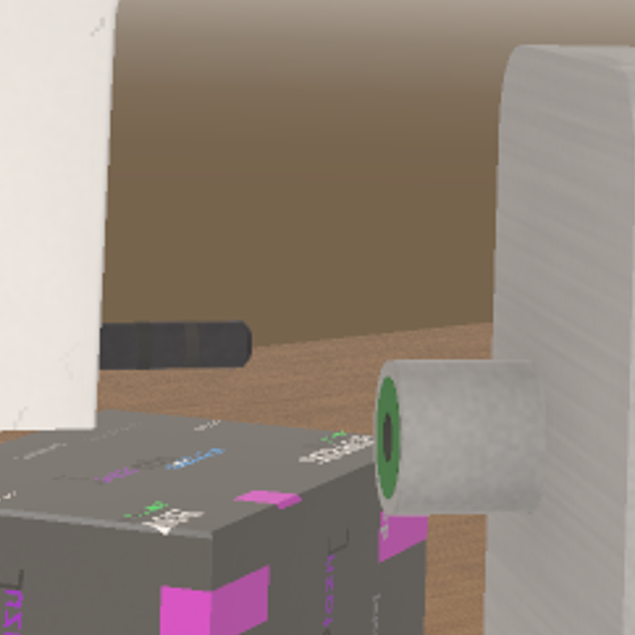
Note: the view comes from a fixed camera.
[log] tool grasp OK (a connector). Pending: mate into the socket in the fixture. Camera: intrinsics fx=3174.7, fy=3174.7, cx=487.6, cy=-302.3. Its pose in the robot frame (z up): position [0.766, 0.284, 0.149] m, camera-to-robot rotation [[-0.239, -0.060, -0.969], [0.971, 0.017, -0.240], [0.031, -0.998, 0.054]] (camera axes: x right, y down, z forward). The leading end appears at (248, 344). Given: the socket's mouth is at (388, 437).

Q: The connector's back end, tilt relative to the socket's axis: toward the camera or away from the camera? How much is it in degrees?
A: toward, 4.6°
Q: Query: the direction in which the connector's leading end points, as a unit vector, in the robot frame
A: [-0.52, 0.85, 0.00]
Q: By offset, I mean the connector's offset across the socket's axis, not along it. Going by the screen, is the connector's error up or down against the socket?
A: The error is up on the screen.
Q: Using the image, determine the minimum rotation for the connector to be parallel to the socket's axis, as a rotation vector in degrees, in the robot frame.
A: [0, 0, -5]
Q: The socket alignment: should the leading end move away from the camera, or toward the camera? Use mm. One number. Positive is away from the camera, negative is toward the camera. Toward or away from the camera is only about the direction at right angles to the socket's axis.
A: -1.3
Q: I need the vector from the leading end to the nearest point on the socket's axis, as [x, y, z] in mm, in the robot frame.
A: [2.1, 1.1, -6.6]
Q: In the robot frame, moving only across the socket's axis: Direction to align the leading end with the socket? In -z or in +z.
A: -z
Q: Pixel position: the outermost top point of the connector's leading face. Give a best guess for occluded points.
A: (248, 327)
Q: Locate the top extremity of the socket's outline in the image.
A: (388, 412)
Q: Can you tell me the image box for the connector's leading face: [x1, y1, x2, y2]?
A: [244, 327, 252, 360]
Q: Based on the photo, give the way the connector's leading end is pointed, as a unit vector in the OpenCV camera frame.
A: [0.95, 0.04, 0.30]
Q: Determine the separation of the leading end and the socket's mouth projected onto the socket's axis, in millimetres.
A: 10.5 mm
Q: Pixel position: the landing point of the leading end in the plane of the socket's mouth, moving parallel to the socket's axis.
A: (384, 343)
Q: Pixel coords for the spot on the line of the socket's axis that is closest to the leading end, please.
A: (250, 438)
